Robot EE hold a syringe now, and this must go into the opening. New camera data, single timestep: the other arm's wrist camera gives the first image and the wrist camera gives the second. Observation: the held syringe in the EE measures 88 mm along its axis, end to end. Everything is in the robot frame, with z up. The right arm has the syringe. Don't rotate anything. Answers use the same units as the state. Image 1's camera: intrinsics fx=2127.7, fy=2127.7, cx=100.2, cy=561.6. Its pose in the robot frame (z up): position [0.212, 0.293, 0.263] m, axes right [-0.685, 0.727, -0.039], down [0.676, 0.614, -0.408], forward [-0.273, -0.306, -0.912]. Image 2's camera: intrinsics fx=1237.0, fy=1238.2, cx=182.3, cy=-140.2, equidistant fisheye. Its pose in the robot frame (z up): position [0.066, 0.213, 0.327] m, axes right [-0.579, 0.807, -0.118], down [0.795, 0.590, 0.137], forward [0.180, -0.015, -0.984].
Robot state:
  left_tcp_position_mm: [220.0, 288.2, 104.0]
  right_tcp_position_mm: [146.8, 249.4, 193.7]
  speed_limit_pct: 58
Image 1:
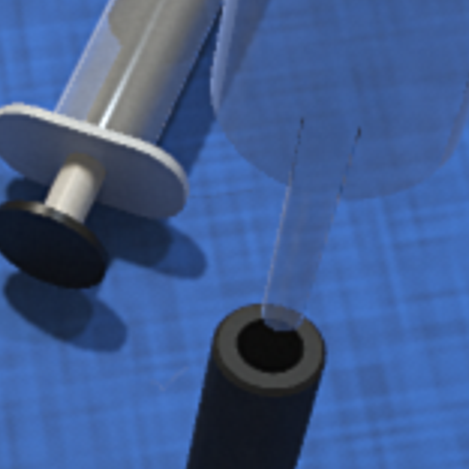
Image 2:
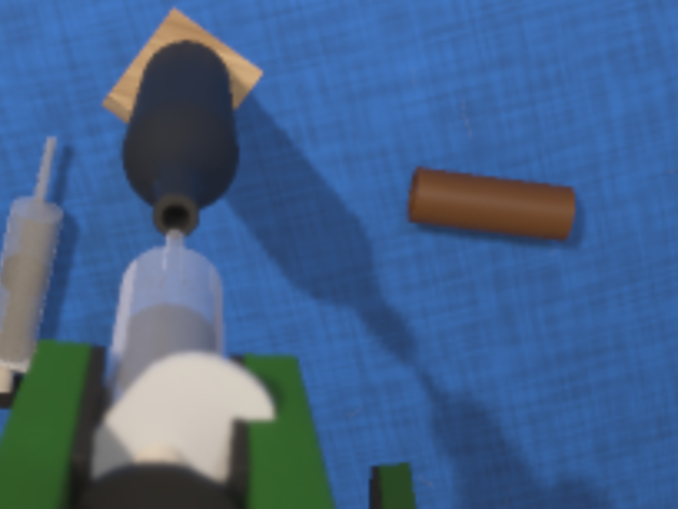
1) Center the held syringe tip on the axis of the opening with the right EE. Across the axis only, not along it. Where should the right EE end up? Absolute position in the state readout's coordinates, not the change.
[145.4, 248.3, 193.5]
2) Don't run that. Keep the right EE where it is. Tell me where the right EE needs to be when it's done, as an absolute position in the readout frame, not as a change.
[146.8, 249.4, 193.7]
